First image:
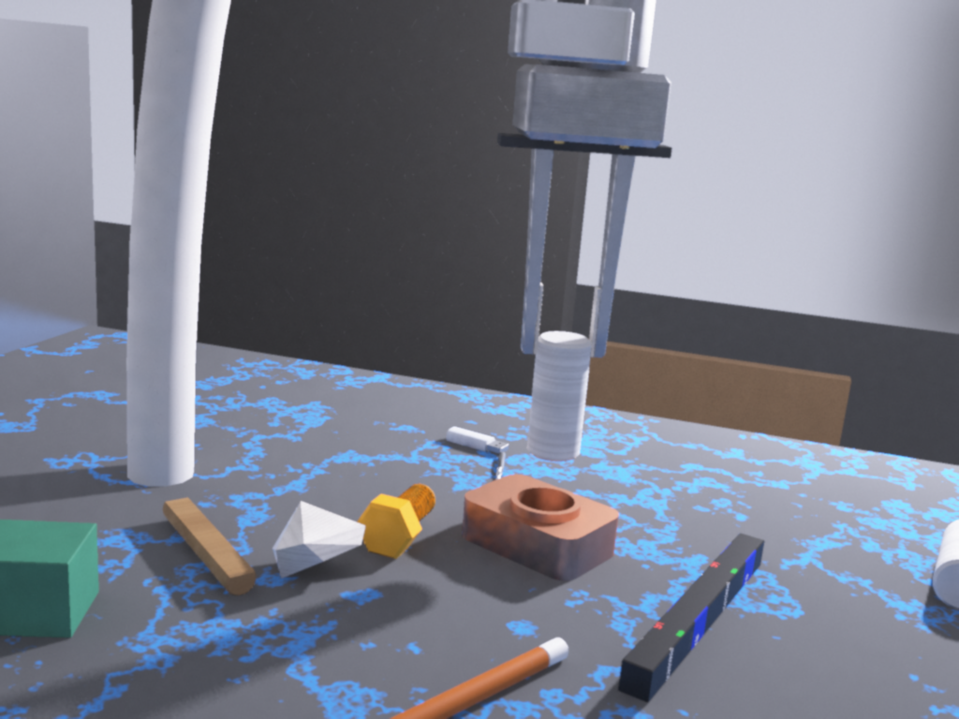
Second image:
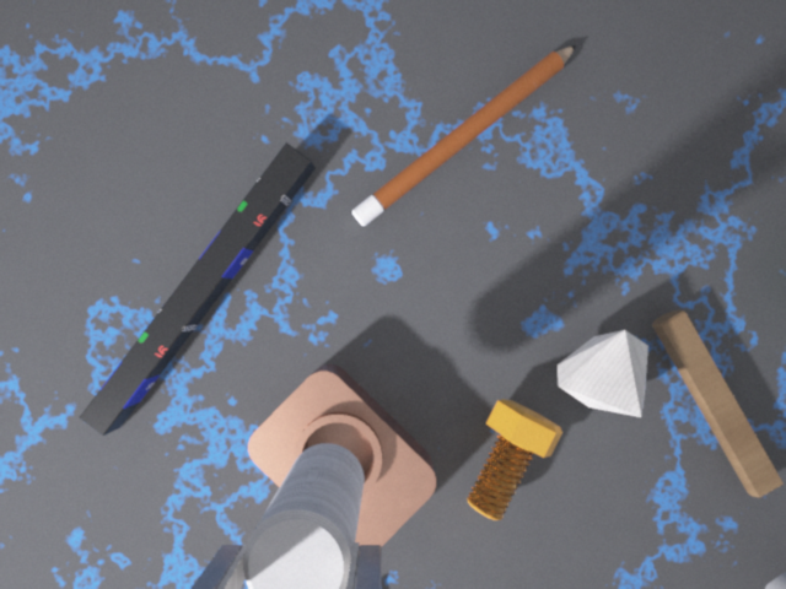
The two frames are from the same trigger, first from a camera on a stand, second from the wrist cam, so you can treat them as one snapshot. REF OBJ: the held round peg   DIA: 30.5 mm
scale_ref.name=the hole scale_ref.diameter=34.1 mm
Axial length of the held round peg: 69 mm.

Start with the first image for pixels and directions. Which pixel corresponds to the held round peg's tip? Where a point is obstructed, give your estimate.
(552, 453)
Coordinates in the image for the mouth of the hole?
(545, 499)
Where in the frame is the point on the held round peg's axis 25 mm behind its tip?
(557, 412)
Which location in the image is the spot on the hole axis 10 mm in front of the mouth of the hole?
(547, 483)
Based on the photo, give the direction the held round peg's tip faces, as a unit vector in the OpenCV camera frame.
[-0.08, 0.96, 0.28]
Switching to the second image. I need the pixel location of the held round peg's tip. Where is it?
(327, 478)
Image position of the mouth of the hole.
(337, 458)
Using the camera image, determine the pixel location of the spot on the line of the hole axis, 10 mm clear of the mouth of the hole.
(335, 465)
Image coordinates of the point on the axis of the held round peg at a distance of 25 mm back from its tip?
(318, 503)
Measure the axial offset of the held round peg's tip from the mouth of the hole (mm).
29.5
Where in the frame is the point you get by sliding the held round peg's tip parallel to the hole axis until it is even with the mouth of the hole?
(335, 456)
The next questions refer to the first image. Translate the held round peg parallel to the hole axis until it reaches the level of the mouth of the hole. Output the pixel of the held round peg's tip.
(547, 500)
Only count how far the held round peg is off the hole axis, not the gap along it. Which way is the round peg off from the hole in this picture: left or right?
right
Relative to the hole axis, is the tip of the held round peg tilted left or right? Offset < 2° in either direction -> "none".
none
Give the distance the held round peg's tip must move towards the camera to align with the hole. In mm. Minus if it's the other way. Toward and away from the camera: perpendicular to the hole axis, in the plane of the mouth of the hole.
-0.9
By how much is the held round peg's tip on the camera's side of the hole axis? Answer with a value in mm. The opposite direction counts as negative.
0.9
